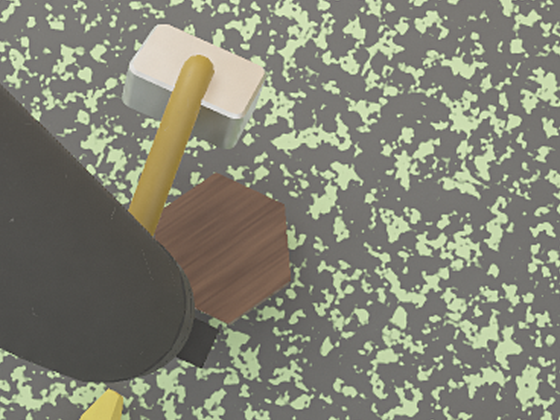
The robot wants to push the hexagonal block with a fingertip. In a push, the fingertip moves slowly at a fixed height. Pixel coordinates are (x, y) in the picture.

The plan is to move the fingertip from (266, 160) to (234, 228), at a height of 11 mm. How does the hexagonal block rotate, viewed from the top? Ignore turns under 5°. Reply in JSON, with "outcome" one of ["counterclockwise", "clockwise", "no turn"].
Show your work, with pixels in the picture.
In the picture, it goes mostly down.
The center of mass is at (223, 250).
The push's line passes through the center of mass.
Pushing down, through the center of mass, slides it with almost no turn.
Answer: {"outcome": "no turn"}
